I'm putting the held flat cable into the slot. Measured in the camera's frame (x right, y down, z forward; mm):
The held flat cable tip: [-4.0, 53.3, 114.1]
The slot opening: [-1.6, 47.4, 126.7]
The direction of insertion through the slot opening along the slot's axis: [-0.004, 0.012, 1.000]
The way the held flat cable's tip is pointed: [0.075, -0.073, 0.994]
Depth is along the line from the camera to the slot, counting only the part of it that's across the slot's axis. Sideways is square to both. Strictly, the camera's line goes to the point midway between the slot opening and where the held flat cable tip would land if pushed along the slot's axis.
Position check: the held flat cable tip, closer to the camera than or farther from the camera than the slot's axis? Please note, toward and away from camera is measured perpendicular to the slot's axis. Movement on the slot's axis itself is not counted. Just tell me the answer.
farther
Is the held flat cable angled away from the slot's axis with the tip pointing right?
yes
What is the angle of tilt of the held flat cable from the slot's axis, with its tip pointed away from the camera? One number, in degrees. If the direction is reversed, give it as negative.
-5
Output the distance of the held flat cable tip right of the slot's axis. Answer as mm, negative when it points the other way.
-2.2
